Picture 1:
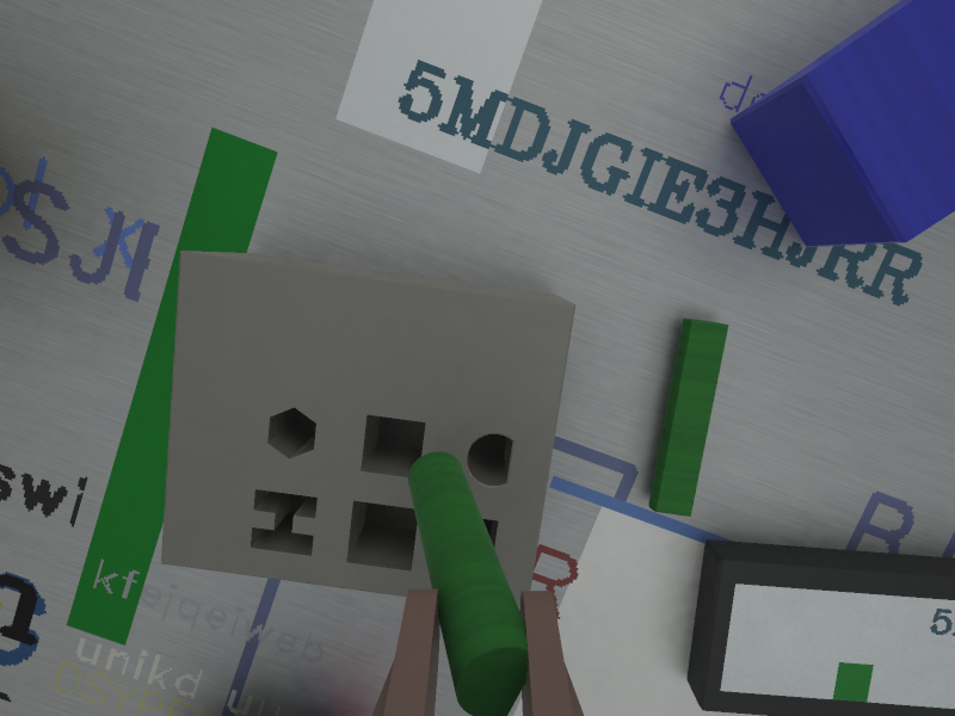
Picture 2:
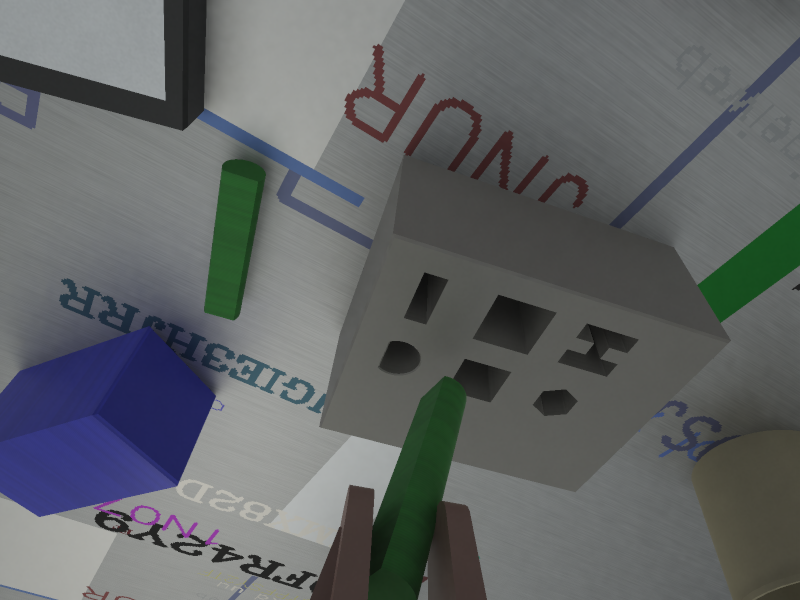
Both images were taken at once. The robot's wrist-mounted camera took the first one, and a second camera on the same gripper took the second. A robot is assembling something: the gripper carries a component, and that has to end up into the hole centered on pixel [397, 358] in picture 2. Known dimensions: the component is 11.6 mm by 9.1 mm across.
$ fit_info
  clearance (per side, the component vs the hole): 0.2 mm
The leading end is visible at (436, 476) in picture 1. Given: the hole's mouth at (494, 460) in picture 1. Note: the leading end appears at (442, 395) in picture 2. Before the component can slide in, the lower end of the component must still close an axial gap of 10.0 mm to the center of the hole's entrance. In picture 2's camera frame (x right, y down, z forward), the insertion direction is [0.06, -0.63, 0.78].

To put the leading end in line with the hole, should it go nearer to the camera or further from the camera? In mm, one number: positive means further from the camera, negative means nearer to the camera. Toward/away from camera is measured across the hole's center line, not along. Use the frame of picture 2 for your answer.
-1.8

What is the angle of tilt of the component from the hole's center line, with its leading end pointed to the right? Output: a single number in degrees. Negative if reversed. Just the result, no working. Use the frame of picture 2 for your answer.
11.3

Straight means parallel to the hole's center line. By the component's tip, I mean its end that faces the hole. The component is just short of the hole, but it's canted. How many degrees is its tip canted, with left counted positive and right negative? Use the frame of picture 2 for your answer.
-11.3°

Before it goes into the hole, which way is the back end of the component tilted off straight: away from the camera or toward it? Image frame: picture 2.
The back end is tilted 12.9° toward the camera.

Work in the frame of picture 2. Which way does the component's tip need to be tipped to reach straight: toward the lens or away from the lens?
Toward the lens, by 12.9°.

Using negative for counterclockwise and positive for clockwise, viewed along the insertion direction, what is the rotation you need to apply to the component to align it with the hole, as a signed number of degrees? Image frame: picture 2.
-16.2°

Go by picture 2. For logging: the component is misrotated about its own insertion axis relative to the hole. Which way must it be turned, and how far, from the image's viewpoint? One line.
counterclockwise 16.2 degrees
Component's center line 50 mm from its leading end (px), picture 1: (494, 663)
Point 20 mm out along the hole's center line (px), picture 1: (494, 493)
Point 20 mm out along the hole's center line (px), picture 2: (391, 421)
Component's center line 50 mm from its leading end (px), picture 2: (386, 574)
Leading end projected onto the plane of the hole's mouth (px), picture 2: (442, 366)
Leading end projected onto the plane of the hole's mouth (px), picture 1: (439, 461)
